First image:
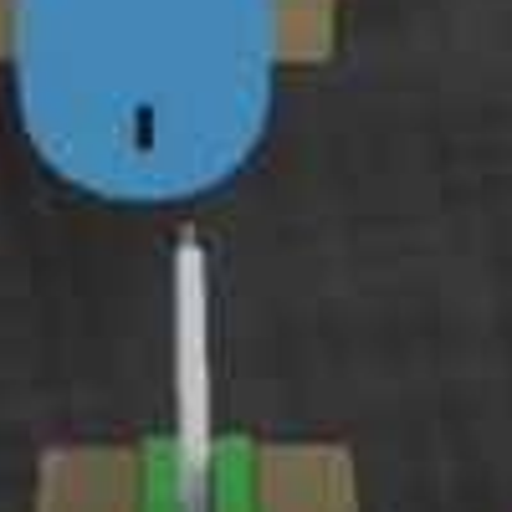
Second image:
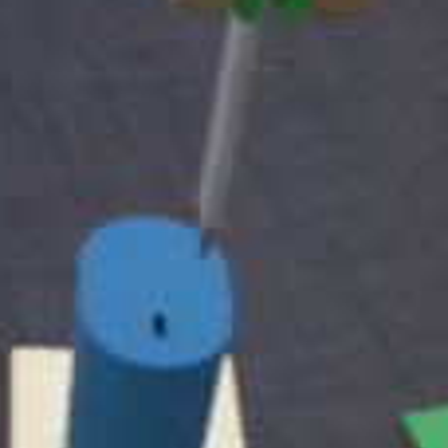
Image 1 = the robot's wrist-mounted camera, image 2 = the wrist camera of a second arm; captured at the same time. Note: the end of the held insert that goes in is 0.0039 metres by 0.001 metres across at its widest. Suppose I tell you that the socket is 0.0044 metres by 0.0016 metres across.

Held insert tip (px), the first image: [188, 231]
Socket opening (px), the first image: [144, 127]
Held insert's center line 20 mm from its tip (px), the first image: [191, 386]
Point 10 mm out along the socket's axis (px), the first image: [143, 195]
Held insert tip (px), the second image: [200, 255]
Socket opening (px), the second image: [159, 326]
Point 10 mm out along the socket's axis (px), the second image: [168, 270]
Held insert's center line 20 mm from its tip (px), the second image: [225, 123]
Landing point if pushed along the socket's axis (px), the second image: [186, 332]
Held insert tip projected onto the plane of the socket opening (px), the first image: [187, 137]

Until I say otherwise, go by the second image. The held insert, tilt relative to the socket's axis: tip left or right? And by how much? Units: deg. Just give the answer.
0°

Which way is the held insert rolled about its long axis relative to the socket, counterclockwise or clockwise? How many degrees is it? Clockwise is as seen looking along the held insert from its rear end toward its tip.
Hard to tell from this view: somewhere between 5° clockwise and 25° counterclockwise. A closer look or another angle would help.

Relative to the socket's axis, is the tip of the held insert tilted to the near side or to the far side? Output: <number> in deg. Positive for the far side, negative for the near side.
-1
